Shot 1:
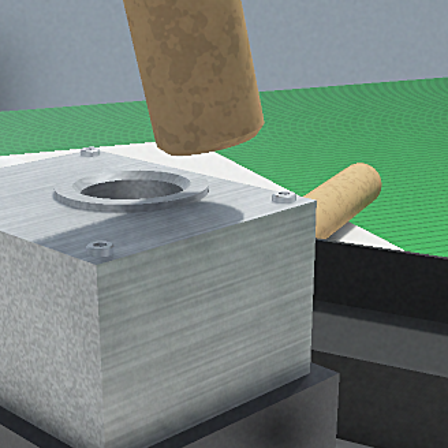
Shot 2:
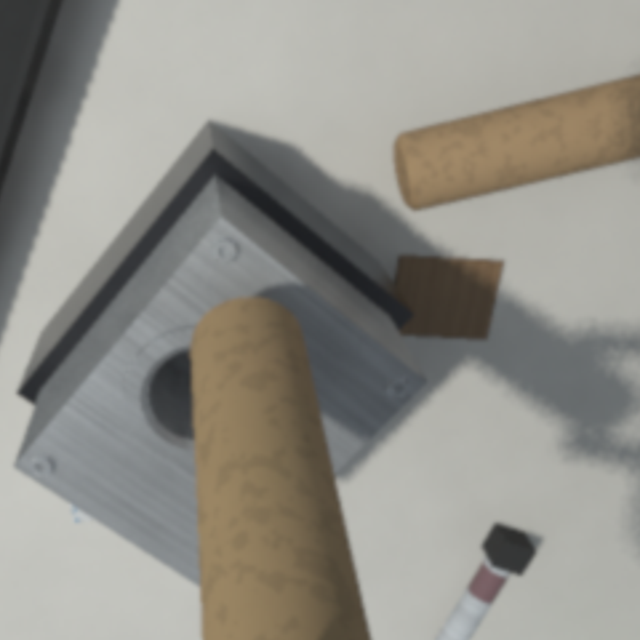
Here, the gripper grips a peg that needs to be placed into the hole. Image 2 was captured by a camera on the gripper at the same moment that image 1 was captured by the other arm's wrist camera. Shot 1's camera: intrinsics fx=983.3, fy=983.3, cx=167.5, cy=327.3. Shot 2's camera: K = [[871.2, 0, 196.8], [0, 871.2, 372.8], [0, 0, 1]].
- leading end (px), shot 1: [211, 142]
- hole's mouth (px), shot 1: [131, 184]
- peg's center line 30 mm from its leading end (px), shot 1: [184, 9]
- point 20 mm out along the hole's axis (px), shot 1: [128, 102]
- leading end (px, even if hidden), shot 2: [246, 339]
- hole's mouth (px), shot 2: [199, 398]
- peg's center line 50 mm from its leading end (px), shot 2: [266, 495]
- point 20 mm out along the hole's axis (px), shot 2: [200, 437]
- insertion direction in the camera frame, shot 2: [-0.01, -0.42, 0.91]
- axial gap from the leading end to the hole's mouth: 12.9 mm
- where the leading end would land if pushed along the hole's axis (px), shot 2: [243, 319]
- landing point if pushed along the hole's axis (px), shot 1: [211, 196]

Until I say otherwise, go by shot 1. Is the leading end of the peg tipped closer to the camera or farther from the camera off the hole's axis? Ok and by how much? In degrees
closer, 1°

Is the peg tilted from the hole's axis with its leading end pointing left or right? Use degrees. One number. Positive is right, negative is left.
12

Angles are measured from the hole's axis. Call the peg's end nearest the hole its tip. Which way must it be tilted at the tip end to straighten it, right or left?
left

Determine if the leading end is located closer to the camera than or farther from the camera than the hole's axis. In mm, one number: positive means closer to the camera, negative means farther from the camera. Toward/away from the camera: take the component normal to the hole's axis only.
13.6

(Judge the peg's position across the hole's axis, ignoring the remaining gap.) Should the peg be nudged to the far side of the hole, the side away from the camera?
Yes

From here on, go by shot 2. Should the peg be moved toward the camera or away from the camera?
away from the camera

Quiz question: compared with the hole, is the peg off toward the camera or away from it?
Toward it

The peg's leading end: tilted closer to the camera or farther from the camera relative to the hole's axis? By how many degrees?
closer, 12°

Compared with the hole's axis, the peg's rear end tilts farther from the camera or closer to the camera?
farther
